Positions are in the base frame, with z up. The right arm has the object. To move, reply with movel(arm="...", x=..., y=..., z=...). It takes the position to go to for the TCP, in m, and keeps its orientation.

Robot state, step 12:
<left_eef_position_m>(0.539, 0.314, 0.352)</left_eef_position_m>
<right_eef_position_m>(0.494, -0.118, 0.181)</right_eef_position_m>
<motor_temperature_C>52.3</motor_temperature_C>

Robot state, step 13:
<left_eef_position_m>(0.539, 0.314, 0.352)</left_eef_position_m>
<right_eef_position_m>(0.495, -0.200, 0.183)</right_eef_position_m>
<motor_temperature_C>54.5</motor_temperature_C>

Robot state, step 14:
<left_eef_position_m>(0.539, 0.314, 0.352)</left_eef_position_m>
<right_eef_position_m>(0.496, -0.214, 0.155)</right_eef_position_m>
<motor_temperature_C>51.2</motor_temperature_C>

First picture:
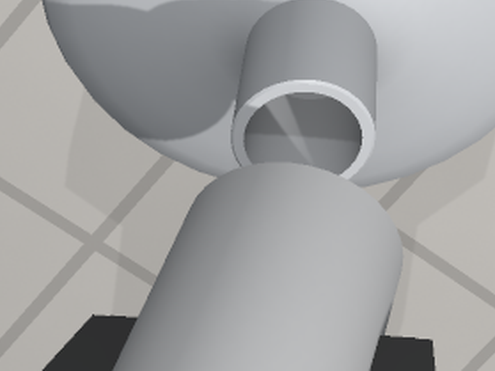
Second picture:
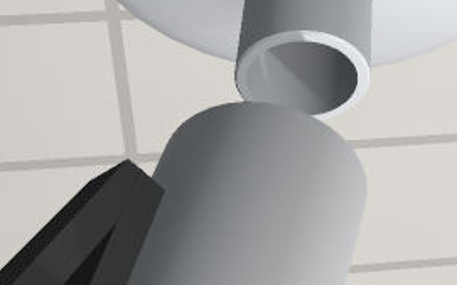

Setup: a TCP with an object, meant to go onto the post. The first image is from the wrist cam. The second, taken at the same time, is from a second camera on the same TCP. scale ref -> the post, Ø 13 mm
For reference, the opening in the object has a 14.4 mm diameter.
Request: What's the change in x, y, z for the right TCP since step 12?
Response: (0.002, -0.096, -0.026)
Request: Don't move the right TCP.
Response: movel(arm="right", x=0.496, y=-0.214, z=0.155)
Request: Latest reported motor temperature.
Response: 51.2 C
